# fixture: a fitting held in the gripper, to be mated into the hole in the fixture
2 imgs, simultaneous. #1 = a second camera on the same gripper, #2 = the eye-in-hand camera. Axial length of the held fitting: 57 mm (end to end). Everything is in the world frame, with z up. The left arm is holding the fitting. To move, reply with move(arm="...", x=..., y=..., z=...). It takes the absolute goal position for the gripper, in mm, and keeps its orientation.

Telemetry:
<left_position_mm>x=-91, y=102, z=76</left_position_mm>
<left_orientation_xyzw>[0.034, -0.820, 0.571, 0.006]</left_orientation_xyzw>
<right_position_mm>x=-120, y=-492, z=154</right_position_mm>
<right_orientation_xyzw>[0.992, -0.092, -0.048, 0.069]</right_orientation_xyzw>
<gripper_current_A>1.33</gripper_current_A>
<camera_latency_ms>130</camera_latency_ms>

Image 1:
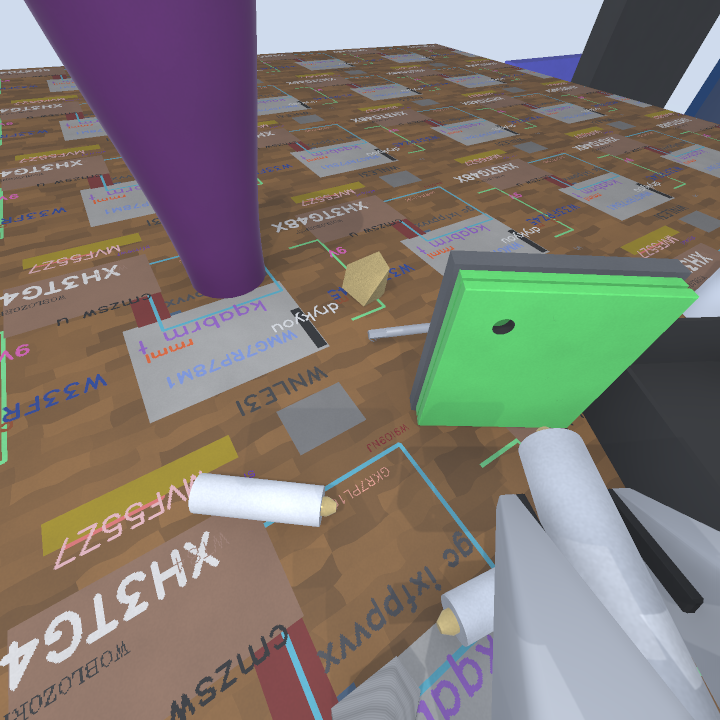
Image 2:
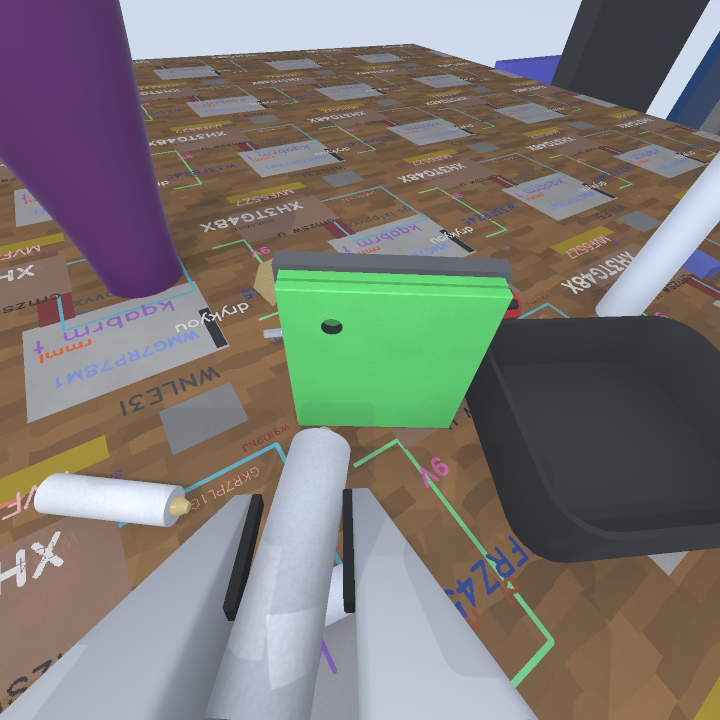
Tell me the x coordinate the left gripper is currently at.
-91 mm

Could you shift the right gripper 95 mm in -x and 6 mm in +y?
move(arm="right", x=-215, y=-486, z=154)
